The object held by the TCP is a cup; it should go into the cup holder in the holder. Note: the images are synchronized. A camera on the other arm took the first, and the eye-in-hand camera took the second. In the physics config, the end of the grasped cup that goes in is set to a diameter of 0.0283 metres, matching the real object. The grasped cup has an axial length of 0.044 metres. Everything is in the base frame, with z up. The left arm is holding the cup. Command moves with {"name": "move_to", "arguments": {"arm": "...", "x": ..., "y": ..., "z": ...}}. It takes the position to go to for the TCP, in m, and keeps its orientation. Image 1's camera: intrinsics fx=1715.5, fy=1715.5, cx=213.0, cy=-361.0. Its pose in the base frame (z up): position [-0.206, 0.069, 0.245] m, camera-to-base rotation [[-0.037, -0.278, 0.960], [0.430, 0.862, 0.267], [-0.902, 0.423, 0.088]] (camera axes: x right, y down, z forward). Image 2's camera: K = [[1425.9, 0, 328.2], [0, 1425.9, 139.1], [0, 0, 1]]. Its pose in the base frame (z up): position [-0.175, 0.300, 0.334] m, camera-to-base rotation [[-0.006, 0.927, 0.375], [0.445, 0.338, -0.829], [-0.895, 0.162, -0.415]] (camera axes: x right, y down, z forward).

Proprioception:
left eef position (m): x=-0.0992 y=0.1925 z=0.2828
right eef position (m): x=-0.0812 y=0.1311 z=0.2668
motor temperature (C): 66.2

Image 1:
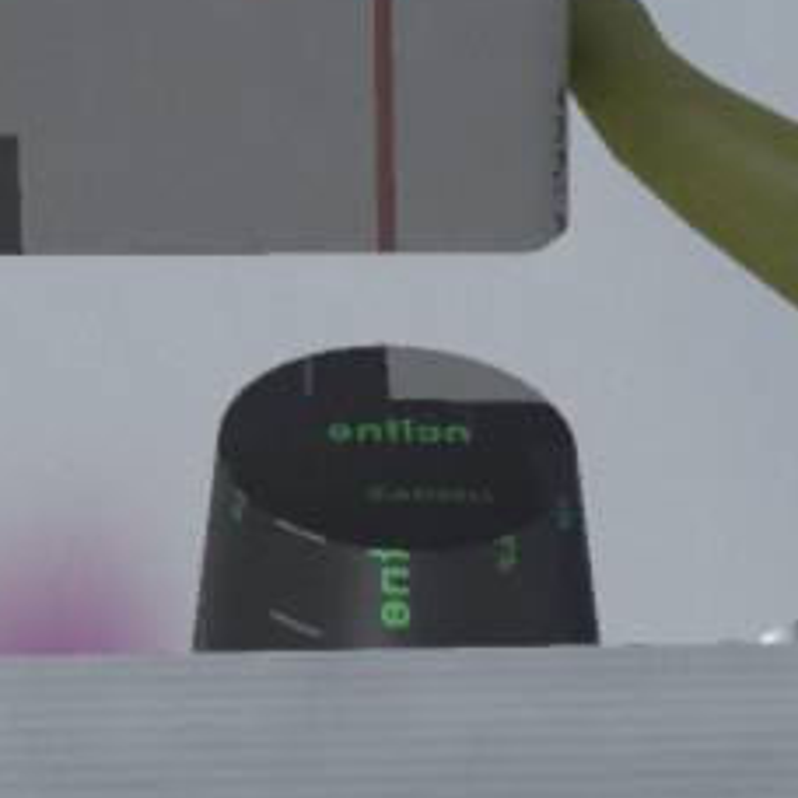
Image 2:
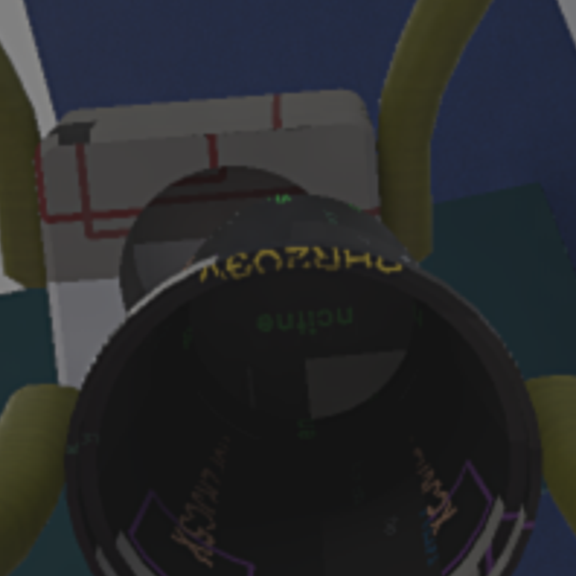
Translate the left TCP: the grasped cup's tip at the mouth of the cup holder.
{"name": "move_to", "arguments": {"arm": "left", "x": -0.0921, "y": 0.1687, "z": 0.2815}}
